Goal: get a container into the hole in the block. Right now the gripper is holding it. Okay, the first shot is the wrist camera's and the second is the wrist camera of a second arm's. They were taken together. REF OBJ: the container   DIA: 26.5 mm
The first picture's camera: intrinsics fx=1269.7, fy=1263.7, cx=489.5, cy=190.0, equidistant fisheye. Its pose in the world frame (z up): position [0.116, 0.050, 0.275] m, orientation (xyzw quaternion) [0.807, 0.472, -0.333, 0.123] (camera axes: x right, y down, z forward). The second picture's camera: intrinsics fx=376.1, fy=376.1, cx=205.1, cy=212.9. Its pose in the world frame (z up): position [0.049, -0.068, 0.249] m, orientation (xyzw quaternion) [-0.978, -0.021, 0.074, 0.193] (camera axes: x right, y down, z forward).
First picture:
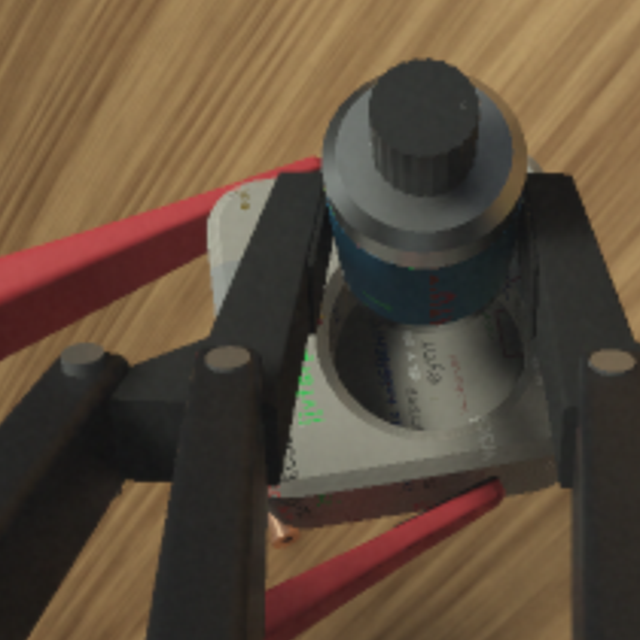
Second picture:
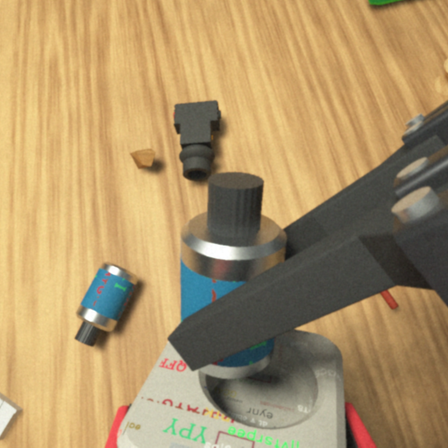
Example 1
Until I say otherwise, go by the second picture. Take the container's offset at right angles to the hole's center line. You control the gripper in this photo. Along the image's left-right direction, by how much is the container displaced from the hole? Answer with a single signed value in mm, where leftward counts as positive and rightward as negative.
+10.0 mm
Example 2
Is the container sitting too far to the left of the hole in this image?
Yes
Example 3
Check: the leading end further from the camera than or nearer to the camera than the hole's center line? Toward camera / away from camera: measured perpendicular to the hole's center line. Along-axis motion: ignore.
Further
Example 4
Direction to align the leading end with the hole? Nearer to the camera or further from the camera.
Nearer
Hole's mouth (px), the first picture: (429, 329)
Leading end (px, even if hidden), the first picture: (425, 255)
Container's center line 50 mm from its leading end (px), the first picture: (424, 108)
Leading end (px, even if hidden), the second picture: (227, 347)
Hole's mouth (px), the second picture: (261, 372)
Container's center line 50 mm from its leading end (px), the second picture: (235, 182)
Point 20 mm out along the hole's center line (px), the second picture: (265, 314)
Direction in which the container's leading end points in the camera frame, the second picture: [-0.02, 0.92, 0.39]
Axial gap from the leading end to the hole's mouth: 5.0 mm
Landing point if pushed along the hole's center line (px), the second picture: (226, 361)
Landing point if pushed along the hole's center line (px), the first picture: (425, 267)
